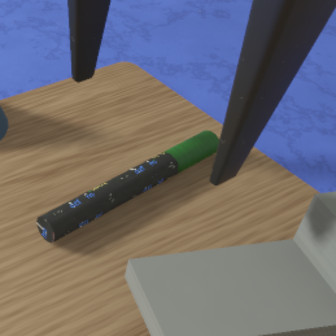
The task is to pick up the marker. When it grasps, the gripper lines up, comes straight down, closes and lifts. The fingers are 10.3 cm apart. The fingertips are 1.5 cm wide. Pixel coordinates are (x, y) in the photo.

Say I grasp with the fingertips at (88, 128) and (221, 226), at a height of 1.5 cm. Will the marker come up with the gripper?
No
